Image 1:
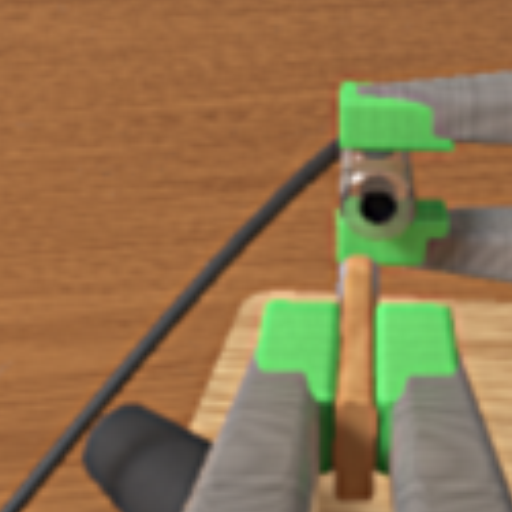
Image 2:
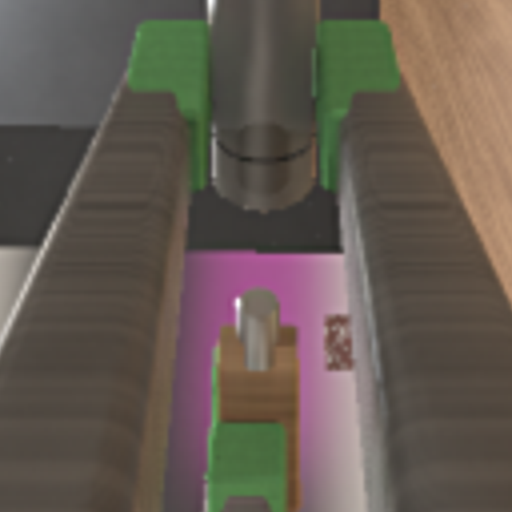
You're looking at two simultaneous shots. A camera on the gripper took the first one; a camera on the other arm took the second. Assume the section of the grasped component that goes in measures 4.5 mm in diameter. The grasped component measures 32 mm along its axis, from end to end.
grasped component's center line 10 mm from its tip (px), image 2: x=258, y=368
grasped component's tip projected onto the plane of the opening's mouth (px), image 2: x=258, y=163
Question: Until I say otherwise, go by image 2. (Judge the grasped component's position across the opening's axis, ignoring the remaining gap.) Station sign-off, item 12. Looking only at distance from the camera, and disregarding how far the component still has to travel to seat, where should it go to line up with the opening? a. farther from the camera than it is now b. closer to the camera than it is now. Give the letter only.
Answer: b
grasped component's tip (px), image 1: x=359, y=271
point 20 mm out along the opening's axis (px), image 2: x=263, y=326
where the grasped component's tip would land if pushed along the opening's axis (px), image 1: x=361, y=203
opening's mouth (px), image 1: x=377, y=207
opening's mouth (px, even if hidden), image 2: x=263, y=177
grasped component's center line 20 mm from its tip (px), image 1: x=356, y=372
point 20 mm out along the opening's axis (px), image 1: x=378, y=281
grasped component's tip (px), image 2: x=258, y=302
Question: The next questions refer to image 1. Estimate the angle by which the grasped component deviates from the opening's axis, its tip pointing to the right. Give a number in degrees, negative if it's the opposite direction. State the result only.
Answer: 0
